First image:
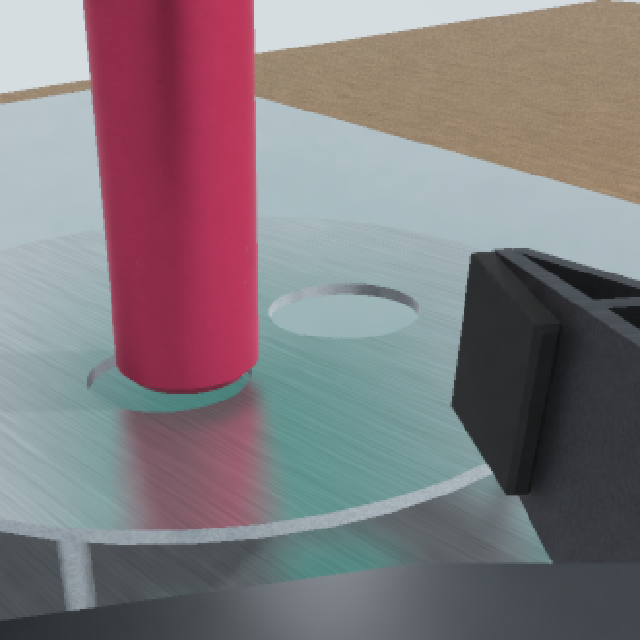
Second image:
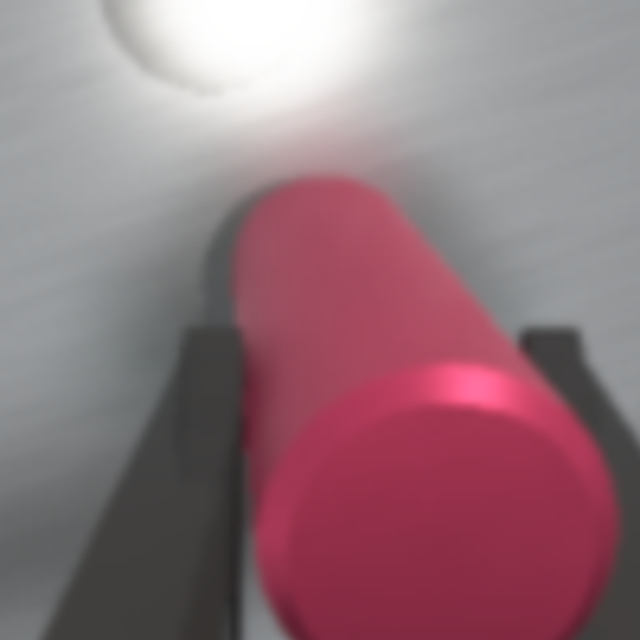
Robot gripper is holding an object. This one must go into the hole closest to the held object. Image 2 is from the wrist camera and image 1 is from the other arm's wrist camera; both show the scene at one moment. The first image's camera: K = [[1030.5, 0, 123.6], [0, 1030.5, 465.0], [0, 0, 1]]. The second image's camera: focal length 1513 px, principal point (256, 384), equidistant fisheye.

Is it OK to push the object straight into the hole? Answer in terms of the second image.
No. Shift the object 2 mm to the left and 3 mm toward the bottom of the picture. Then guide it straight in.
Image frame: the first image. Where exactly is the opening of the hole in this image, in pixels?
(168, 375)
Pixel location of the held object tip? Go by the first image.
(187, 366)
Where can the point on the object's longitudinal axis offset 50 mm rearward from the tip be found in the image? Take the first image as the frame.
(172, 79)
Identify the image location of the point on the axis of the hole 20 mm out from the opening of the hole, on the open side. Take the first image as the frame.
(161, 270)
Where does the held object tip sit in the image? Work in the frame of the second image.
(324, 264)
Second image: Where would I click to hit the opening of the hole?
(308, 283)
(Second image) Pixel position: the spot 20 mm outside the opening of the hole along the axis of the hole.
(313, 312)
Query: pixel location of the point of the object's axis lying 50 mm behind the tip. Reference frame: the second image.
(359, 347)
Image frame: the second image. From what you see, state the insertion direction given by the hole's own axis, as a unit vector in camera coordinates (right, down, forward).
[0.00, -0.25, 0.97]
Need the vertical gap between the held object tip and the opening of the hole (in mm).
2 mm
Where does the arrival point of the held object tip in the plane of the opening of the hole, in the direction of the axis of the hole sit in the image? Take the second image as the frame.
(324, 262)
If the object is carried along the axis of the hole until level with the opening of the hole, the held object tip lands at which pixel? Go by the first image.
(188, 376)
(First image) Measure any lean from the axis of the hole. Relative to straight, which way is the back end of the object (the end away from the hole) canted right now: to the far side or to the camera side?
Camera side
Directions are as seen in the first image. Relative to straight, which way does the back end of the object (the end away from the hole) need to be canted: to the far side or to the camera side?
Far side
